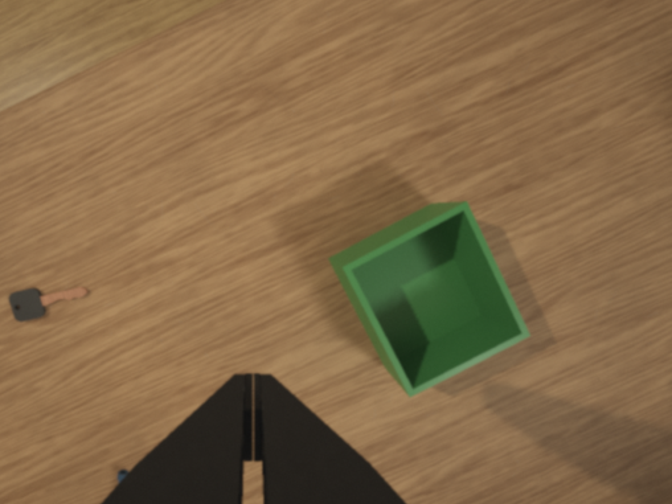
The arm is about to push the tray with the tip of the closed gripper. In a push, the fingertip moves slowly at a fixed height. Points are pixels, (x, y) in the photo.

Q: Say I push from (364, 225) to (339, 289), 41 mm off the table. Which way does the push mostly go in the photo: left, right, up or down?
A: down

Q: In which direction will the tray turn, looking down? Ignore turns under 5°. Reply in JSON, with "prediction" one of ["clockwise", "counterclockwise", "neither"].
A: {"prediction": "counterclockwise"}
